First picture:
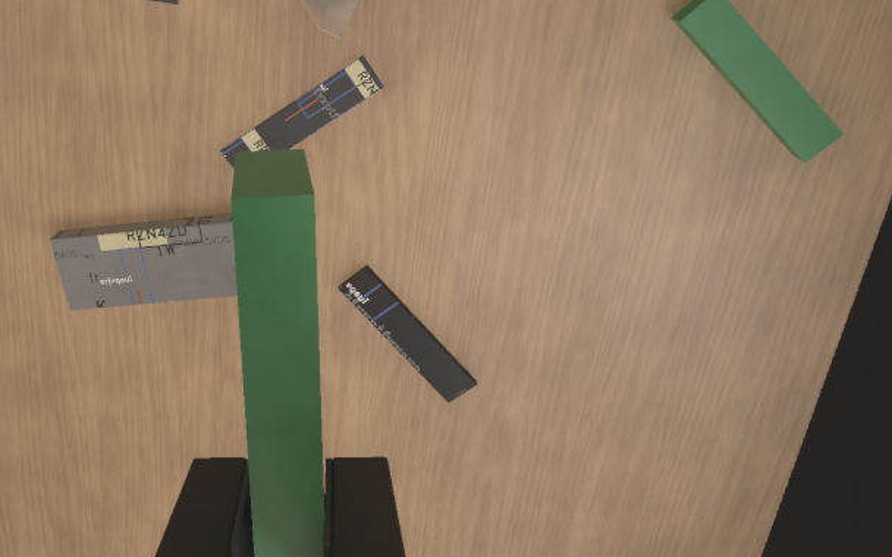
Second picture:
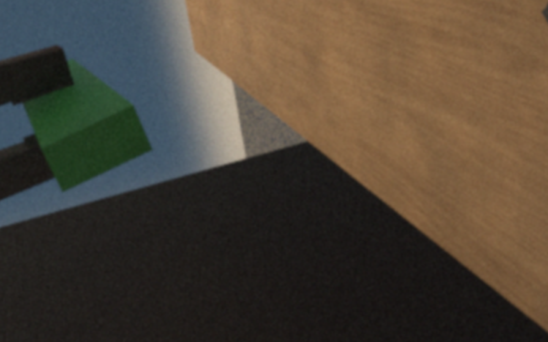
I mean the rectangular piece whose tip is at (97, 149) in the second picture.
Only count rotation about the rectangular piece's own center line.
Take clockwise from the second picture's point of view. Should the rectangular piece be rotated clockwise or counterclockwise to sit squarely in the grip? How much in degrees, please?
Clockwise, 7°
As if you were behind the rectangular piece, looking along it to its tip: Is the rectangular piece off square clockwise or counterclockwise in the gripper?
Clockwise
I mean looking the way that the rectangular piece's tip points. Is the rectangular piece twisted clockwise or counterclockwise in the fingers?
Clockwise
